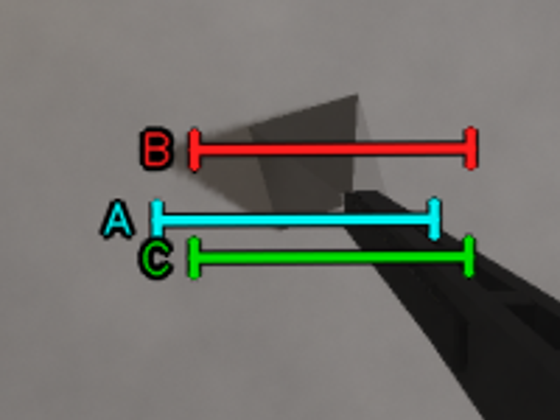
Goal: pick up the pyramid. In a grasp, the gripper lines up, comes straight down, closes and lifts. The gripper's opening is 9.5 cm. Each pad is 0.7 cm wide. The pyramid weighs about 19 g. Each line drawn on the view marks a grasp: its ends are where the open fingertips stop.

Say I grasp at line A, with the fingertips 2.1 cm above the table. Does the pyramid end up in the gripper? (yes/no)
no
